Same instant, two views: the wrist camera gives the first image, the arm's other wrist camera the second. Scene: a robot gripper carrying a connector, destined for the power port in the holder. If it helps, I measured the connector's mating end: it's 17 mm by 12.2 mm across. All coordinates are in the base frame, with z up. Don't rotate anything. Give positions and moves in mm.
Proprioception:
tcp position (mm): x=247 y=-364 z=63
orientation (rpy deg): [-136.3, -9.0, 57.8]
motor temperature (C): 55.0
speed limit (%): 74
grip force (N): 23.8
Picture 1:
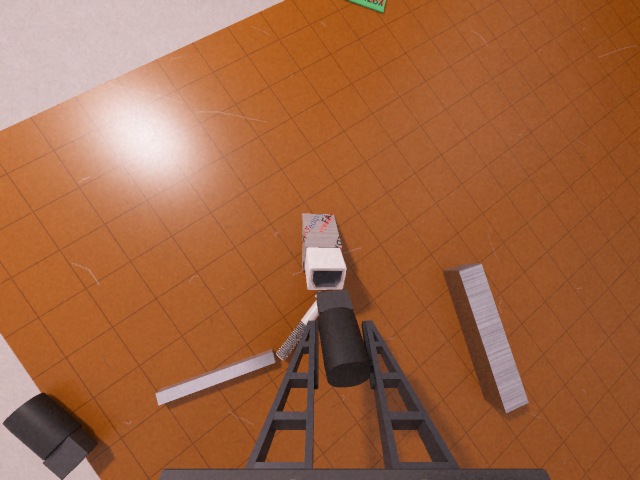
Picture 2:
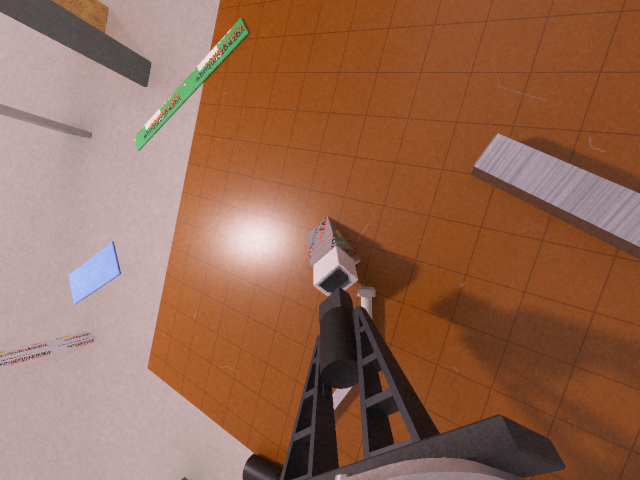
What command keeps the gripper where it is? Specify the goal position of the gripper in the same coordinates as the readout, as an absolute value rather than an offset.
x=247 y=-364 z=63
